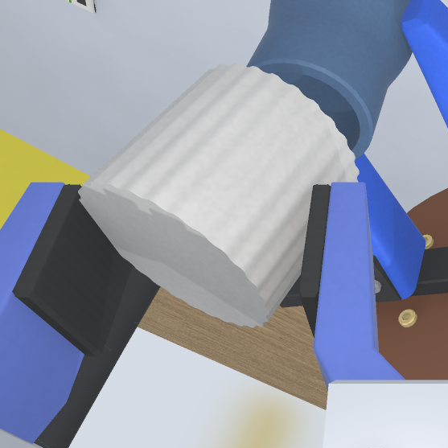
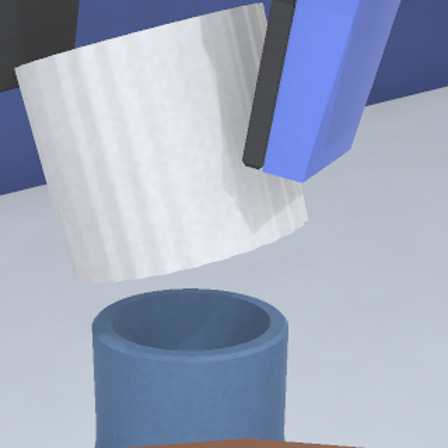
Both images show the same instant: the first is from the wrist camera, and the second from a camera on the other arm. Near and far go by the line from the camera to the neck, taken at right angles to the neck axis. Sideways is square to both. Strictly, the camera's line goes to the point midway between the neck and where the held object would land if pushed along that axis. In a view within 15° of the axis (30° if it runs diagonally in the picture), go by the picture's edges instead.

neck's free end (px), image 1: [303, 120]
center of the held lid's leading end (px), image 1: [278, 144]
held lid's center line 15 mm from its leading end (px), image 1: [214, 217]
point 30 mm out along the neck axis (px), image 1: [234, 281]
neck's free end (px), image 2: [189, 319]
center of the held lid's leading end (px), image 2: [189, 245]
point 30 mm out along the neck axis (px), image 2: [189, 41]
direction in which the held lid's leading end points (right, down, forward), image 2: [0.24, 0.93, 0.29]
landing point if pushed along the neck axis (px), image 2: [189, 311]
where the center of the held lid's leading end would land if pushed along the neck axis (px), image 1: [294, 107]
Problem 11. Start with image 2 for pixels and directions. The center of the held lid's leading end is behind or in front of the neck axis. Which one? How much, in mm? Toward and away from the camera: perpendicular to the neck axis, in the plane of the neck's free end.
3 mm behind
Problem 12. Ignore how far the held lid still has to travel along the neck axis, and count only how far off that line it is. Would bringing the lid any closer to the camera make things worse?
No
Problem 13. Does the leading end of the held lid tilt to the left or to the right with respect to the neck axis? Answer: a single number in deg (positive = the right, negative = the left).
13.7
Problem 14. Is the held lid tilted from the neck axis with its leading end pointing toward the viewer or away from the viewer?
toward
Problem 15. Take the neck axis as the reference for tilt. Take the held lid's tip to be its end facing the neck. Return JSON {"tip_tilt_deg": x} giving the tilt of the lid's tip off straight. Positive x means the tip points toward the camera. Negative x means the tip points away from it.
{"tip_tilt_deg": 6.7}
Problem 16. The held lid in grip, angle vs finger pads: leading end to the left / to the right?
right
